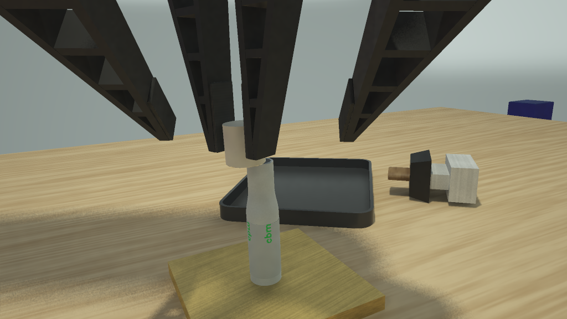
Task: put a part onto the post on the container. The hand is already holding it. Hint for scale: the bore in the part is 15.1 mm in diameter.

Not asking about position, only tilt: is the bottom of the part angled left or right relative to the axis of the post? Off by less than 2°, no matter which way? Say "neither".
neither
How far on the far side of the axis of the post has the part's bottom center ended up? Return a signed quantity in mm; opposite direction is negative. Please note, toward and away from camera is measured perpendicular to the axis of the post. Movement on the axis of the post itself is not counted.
-2.6
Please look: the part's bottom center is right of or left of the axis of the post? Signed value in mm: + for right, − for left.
-6.7
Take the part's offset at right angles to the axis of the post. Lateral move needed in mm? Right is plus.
6.7 mm
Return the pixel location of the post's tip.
(259, 160)
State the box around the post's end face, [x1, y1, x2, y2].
[246, 157, 273, 164]
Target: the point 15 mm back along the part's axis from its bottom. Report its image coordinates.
(243, 131)
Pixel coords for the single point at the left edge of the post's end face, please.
(246, 161)
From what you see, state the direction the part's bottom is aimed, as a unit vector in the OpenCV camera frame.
[0.05, 0.97, 0.26]
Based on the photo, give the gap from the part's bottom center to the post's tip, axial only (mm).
0.3 mm
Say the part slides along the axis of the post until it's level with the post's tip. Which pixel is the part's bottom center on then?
(245, 163)
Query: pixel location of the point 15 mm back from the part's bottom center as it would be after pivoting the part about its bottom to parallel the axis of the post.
(243, 131)
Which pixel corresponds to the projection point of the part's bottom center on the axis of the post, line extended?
(259, 160)
